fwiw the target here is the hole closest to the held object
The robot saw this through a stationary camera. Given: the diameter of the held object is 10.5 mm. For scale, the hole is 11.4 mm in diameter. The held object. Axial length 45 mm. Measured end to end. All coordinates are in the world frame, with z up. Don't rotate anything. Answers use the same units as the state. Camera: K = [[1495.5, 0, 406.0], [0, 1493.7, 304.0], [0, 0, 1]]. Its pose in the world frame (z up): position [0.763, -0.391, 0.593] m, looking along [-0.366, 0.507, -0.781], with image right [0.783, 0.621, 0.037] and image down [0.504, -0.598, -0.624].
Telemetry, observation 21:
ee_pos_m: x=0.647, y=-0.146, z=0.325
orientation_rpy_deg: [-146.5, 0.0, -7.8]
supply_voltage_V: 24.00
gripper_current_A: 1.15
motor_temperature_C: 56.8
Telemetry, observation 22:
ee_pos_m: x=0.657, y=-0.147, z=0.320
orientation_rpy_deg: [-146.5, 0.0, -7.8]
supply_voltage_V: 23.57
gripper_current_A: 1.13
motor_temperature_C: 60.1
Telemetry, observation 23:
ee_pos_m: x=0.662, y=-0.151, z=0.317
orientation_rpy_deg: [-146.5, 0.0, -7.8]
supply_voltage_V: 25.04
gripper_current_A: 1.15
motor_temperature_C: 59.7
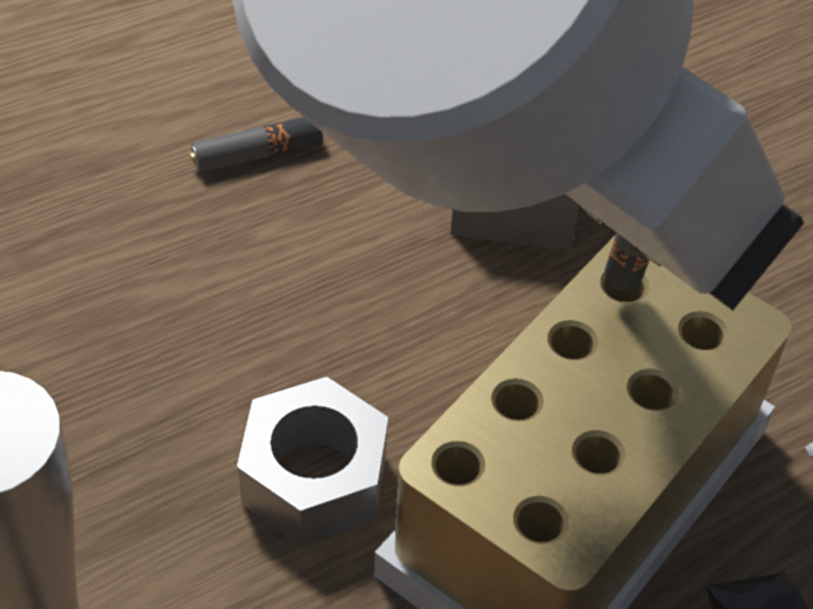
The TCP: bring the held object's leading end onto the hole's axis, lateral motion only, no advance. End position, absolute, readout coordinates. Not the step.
x=0.661, y=-0.147, z=0.317

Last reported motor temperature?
59.7 C

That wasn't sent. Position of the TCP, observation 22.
x=0.657, y=-0.147, z=0.320

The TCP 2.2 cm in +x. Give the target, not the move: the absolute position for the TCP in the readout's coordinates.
x=0.684, y=-0.151, z=0.317
